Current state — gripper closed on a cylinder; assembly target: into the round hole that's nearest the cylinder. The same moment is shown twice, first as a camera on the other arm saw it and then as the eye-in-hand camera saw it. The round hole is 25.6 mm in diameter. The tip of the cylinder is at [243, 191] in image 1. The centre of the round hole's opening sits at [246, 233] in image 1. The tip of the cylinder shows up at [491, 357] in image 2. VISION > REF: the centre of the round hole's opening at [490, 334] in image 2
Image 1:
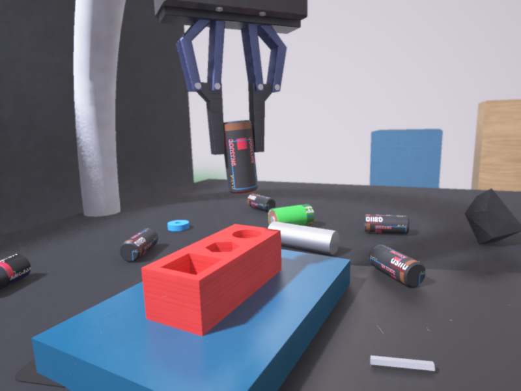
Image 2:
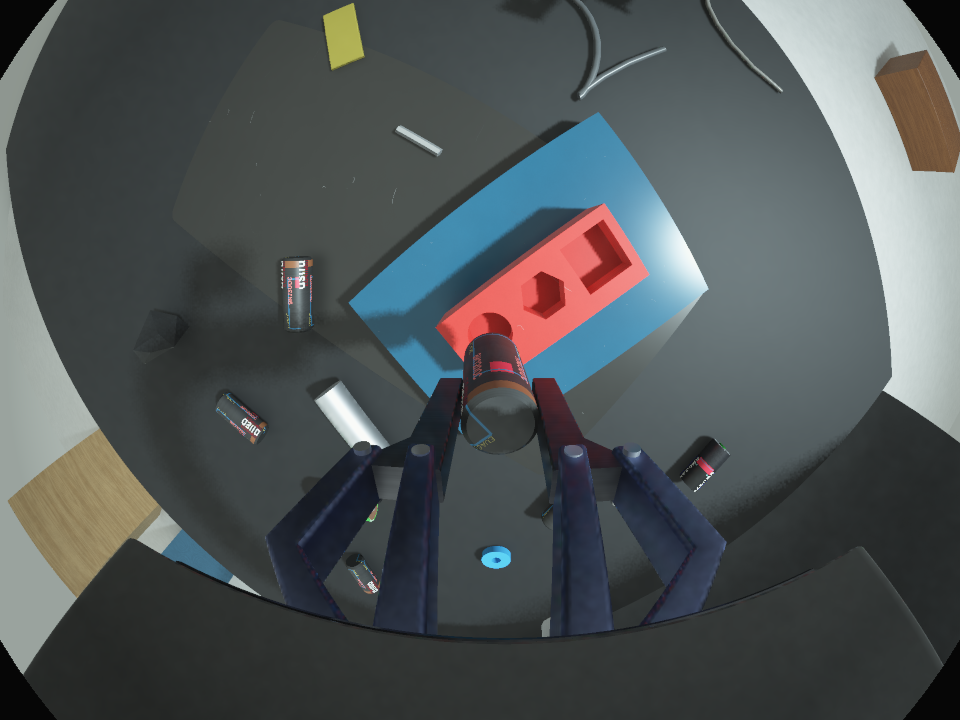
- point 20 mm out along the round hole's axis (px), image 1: [246, 211]
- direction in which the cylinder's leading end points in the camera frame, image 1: [0.11, 0.98, 0.18]
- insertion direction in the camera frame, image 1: [0.03, 0.98, 0.19]
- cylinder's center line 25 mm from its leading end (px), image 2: [494, 380]
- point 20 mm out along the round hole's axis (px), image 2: [489, 345]
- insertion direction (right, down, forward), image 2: [0.05, -0.34, 0.94]
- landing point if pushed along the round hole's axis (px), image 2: [492, 335]
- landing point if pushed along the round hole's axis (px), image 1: [245, 233]
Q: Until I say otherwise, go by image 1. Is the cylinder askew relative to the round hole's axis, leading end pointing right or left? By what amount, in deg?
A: 4 degrees right
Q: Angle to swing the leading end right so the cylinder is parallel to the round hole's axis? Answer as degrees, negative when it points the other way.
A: -4
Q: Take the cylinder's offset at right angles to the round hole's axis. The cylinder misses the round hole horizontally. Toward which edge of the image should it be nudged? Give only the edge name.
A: right
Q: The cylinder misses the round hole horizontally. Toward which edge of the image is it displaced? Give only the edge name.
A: left
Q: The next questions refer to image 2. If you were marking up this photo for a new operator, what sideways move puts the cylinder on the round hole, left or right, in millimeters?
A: Left, 1.4 mm
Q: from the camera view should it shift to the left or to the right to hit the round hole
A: to the left
